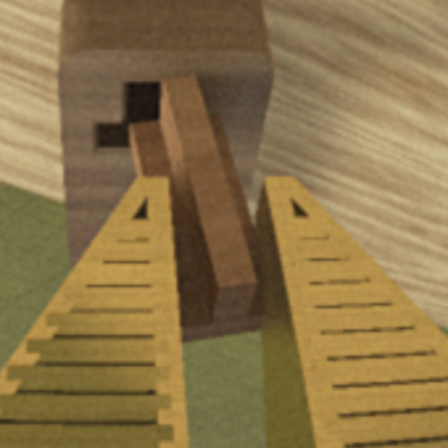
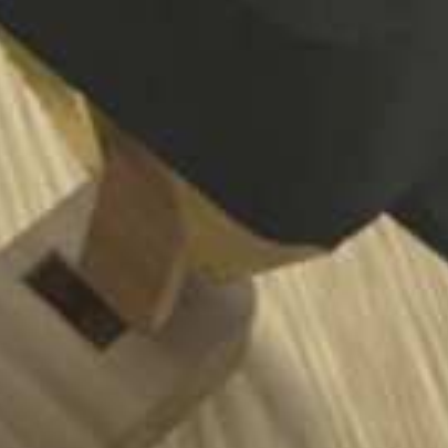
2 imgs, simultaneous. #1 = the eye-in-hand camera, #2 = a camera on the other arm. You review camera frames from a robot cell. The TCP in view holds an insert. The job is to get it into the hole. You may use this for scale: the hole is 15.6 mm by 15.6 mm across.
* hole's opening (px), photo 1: (148, 119)
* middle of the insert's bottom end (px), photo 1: (176, 108)
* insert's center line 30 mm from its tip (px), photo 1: (222, 279)
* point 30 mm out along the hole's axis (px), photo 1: (155, 291)
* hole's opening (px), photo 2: (103, 279)
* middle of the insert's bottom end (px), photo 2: (144, 276)
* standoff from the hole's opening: 1.2 mm
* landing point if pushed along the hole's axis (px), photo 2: (143, 280)
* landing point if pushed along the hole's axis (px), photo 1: (175, 102)
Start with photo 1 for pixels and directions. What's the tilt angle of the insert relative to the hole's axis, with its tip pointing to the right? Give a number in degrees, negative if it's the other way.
-8.9
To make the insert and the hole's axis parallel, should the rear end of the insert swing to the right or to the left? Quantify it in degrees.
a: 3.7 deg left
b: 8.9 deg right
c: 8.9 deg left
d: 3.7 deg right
c
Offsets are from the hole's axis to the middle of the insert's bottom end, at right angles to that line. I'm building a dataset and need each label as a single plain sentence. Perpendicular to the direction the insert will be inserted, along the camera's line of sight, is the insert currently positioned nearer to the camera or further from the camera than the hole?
It is positioned nearer to the camera.
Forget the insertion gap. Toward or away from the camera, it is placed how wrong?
Too much toward the camera
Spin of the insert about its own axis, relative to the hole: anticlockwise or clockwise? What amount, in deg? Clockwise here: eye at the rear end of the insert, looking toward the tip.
0.0 deg
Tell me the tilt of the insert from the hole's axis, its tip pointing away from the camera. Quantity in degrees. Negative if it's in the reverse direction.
0.2
